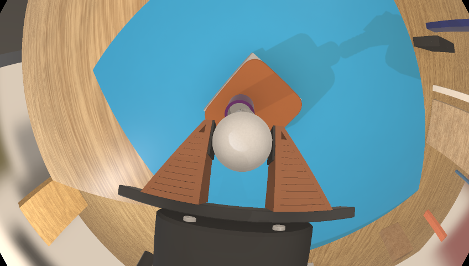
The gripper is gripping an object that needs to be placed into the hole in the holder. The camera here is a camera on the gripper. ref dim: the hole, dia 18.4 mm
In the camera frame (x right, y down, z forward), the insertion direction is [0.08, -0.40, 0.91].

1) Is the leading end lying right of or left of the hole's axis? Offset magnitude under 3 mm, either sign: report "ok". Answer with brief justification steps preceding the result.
Leading end at [244, 119], hole at [239, 114]
Gap along the axis ≈ 5.9 mm
Pushed straight in, it lands at [244, 116]
Its miss has a component of 5.0 px right
Scale that way ≈ 1.32 px/mm
Offset = 5.0 / 1.32 = 3.8 mm
Final answer: right

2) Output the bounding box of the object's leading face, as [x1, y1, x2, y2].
[233, 108, 254, 128]

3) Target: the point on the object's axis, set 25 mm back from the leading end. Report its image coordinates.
[243, 133]

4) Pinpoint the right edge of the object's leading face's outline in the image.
[254, 120]

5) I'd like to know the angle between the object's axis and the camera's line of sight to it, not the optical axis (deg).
19°

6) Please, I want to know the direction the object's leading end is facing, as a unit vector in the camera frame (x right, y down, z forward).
[0.08, -0.40, 0.91]

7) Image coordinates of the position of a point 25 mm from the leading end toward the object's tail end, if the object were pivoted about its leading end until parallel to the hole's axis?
[243, 133]
